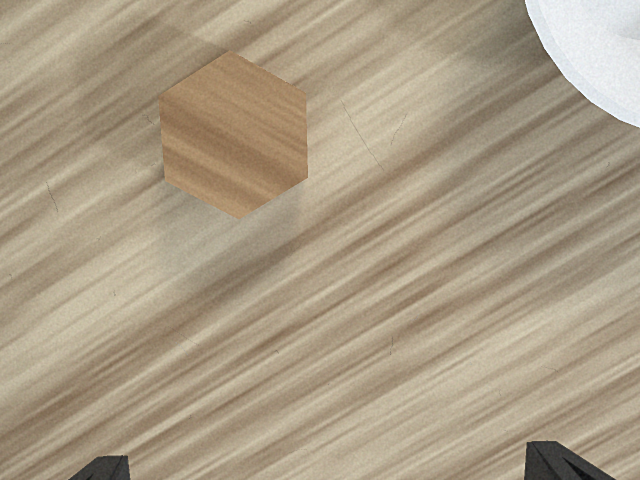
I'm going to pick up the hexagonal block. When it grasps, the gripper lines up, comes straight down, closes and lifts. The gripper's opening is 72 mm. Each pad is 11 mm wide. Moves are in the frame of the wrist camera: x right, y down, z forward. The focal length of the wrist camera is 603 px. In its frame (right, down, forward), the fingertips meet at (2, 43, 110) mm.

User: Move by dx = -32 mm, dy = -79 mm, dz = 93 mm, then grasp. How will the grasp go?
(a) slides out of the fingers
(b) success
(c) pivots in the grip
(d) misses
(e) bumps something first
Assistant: b

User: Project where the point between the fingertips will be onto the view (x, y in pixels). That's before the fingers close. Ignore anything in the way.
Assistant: (229, 134)

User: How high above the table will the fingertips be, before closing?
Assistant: 14 mm

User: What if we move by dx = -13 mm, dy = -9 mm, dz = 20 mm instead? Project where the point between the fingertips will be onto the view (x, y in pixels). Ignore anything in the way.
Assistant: (266, 398)

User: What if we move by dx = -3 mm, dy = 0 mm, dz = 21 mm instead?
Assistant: (315, 438)
